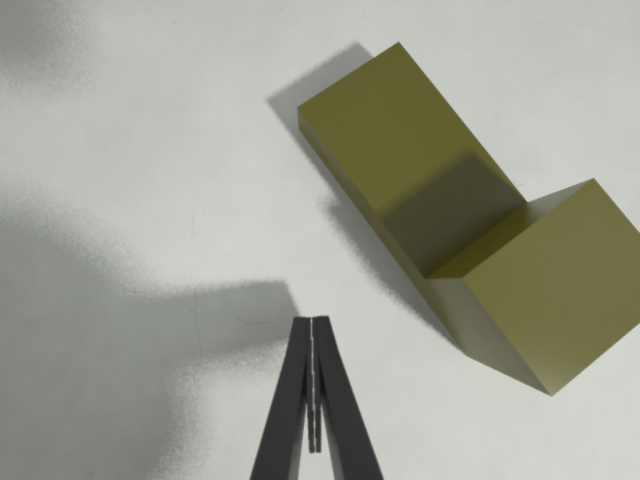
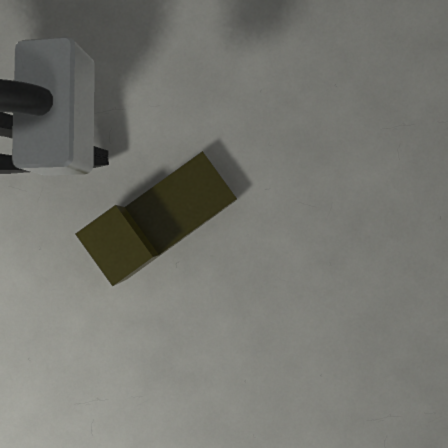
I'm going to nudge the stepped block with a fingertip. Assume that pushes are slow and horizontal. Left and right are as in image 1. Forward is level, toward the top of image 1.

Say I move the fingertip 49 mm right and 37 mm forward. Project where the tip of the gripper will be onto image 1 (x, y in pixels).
(445, 231)

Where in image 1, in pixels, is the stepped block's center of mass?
(462, 223)

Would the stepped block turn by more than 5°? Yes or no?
No
